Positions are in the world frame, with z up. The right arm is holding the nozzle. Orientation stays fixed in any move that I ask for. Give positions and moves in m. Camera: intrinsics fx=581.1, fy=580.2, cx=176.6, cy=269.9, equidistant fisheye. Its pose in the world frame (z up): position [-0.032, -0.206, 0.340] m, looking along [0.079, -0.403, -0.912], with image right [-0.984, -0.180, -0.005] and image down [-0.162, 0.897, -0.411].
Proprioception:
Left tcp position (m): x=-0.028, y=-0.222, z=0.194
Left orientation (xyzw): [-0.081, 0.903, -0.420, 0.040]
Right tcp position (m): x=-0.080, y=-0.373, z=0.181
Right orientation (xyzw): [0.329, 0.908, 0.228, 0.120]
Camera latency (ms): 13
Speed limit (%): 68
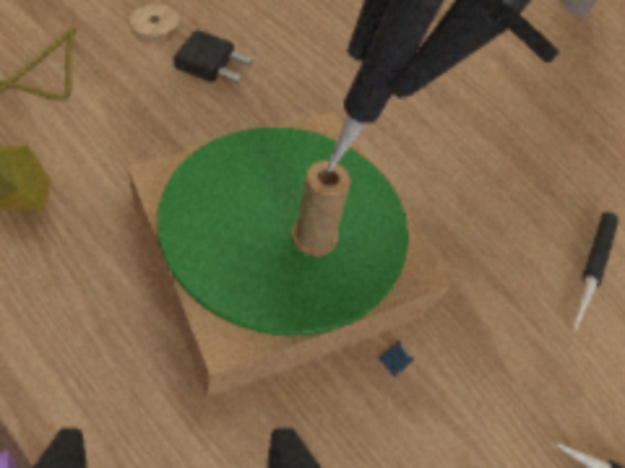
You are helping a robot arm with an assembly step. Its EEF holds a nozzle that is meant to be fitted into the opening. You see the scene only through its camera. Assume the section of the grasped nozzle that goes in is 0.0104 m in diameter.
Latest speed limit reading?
68%
